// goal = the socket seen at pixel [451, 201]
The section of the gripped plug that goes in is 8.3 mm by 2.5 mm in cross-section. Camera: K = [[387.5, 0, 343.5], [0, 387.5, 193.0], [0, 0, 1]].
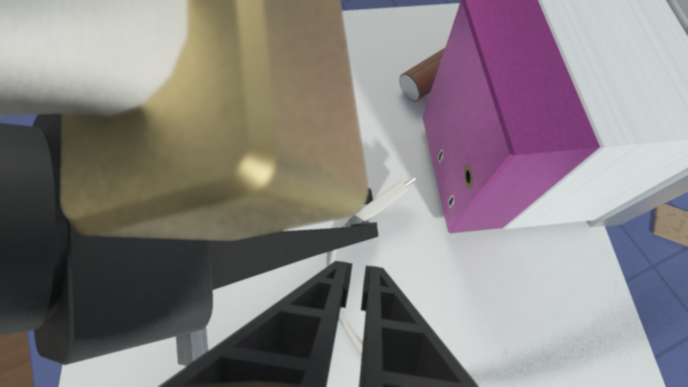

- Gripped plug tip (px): [414, 178]
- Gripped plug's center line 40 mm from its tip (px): [359, 218]
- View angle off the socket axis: 72°
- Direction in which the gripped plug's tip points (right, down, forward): [0.80, -0.59, -0.06]
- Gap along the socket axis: 15 mm
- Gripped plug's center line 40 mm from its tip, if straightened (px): [346, 184]
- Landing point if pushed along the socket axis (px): [440, 175]

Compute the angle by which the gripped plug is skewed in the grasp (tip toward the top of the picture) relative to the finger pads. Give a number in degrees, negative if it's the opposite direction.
27

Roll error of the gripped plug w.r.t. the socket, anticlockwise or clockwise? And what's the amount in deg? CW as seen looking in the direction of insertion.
Can't tell exactly from this view: probably between 37° clockwise and 4° clockwise. A closer look or another angle would help.

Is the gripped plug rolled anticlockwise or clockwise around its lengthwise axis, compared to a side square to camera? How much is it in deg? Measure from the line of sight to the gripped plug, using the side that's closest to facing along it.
Hard to tell from this view: probably between 0° and 33° anticlockwise. A closer look or another angle would help.

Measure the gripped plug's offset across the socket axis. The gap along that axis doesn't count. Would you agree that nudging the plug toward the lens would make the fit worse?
No

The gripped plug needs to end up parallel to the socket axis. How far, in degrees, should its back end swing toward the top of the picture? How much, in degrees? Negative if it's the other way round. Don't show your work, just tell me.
31

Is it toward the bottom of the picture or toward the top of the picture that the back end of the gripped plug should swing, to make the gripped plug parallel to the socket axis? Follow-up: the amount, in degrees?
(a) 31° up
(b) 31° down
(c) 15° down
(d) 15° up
a

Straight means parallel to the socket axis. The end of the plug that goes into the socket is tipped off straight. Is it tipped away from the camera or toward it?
toward

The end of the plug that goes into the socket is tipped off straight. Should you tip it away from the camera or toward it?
away
